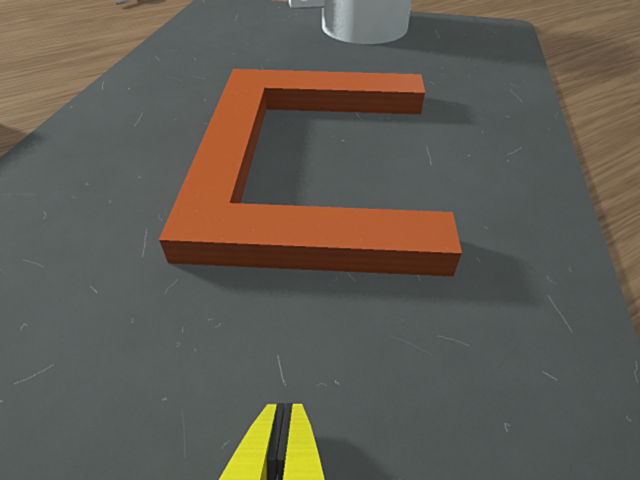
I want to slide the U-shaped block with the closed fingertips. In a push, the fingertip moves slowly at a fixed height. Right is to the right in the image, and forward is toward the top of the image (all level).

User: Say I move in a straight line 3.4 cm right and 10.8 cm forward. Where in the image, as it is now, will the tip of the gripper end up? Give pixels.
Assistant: (365, 193)

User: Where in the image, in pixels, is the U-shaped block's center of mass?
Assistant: (291, 149)

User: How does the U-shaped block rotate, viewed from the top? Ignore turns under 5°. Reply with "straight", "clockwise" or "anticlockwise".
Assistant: anticlockwise

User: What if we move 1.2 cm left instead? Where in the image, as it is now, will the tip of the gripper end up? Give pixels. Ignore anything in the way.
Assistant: (246, 411)

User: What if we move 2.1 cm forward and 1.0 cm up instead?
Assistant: (287, 337)

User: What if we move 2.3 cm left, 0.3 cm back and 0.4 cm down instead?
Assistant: (214, 426)

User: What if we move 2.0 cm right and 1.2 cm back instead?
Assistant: (349, 452)

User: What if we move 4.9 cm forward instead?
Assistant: (292, 288)
